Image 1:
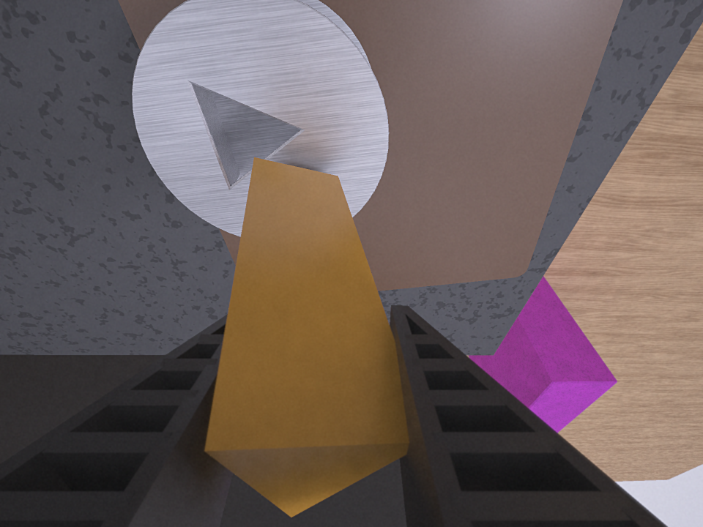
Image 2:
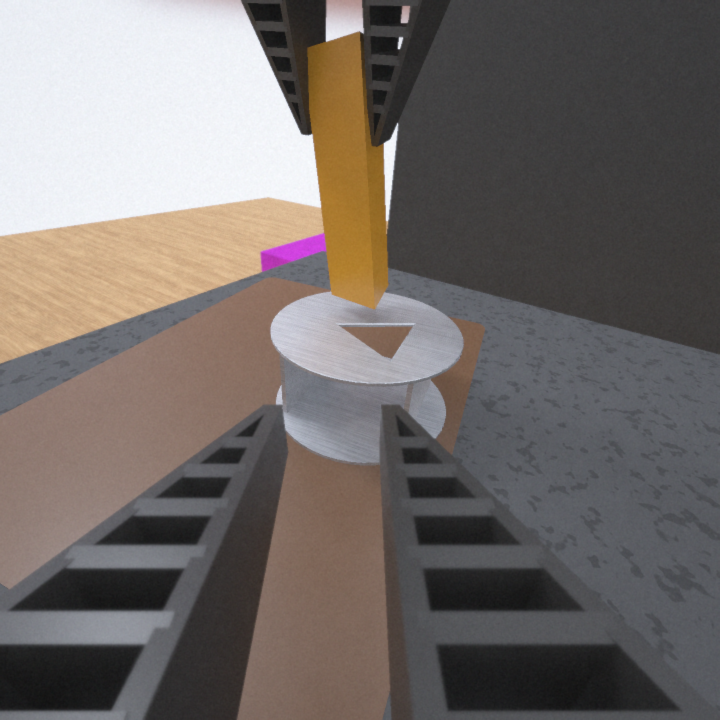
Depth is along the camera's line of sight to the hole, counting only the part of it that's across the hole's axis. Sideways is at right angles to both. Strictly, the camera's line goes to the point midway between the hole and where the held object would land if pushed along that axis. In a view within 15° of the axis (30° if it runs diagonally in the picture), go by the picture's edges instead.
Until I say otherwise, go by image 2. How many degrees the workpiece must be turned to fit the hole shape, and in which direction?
7° clockwise
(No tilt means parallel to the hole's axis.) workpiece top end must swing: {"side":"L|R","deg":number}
{"side":"R","deg":8}
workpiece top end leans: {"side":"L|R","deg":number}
{"side":"L","deg":8}
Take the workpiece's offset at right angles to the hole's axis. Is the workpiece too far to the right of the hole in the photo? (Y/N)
N
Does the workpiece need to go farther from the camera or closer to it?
Closer to the camera, by 29.0 mm.
